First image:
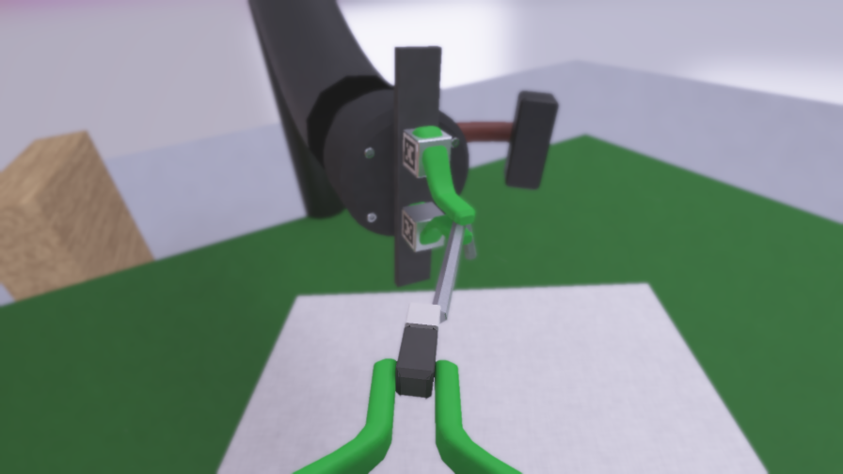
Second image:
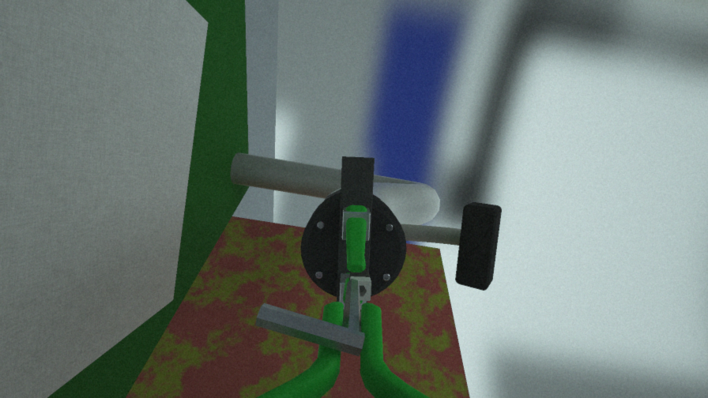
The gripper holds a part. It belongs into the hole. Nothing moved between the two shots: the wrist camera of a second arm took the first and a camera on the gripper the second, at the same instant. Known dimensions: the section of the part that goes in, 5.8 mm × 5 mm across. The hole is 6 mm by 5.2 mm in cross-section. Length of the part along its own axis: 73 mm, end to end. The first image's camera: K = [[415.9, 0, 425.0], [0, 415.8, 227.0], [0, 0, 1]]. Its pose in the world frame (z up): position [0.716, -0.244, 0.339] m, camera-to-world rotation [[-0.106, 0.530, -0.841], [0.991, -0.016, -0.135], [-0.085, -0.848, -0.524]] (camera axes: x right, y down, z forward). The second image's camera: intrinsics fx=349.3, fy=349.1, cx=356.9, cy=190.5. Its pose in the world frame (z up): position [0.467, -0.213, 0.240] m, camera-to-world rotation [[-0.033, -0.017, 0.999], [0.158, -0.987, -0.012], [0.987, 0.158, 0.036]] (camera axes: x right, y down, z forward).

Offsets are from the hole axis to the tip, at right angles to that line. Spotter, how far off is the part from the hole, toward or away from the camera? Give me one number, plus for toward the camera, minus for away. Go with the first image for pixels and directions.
-3.3 mm
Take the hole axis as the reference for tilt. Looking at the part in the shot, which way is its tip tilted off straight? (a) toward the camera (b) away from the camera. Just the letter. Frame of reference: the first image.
a
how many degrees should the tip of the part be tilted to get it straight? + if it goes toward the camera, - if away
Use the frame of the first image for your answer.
-2°
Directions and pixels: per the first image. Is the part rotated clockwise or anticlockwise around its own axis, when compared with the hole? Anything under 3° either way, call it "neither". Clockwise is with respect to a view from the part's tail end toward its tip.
clockwise
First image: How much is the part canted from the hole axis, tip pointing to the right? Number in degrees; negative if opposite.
-4
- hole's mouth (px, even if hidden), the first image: (424, 316)
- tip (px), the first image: (438, 317)
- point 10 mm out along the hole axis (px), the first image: (427, 293)
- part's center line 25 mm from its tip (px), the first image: (449, 269)
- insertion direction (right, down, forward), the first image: [-0.11, 0.53, -0.84]
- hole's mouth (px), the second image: (360, 290)
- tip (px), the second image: (353, 284)
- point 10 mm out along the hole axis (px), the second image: (361, 297)
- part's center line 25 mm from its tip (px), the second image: (352, 298)
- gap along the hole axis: 3.8 mm
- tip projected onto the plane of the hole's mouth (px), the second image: (353, 282)
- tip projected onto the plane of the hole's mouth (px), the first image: (437, 326)
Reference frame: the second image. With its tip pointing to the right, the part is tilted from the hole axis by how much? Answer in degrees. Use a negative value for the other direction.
+1
